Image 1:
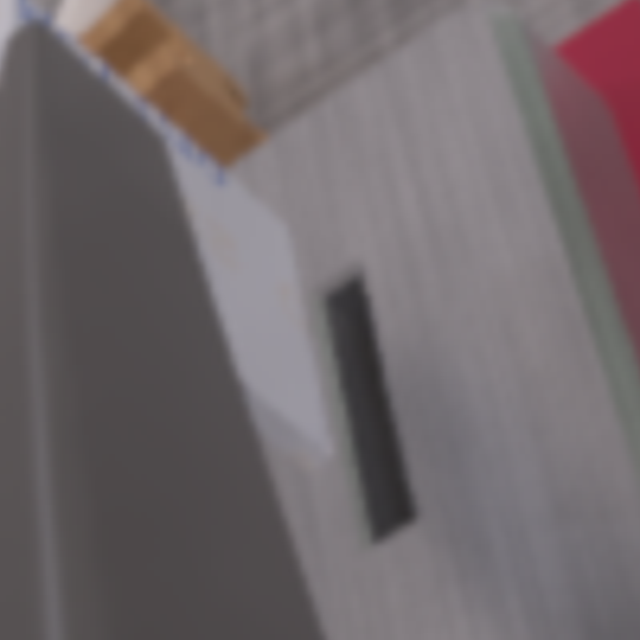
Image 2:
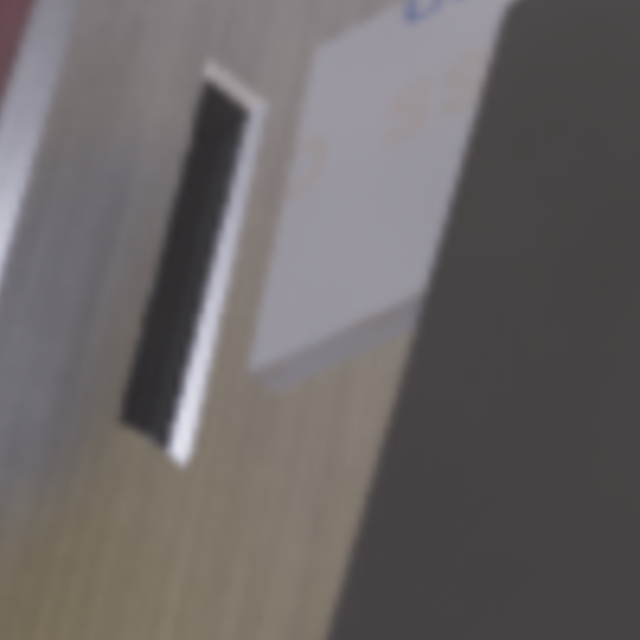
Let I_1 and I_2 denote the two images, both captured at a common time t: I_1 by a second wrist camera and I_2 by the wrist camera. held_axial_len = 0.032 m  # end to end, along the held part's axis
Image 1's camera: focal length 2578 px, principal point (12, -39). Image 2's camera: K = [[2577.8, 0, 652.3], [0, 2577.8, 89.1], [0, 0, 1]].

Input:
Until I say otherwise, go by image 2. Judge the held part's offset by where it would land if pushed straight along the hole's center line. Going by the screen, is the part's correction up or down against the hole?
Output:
The correction is up on the screen.
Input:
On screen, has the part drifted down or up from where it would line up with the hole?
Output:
Down
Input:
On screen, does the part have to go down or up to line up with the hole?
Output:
Up
